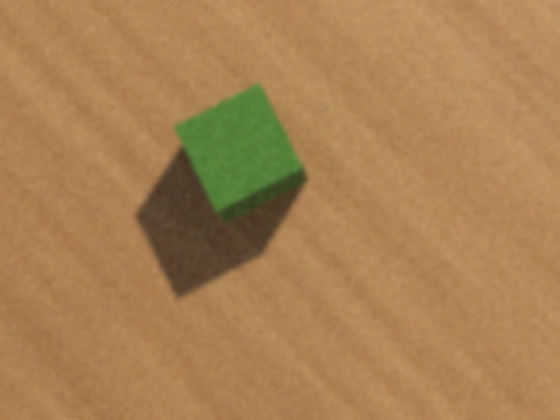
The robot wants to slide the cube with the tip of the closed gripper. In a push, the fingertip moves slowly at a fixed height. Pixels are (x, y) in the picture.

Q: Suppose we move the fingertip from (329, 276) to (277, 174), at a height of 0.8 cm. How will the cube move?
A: It slides, and turns counterclockwise by about 40° (seen from above).
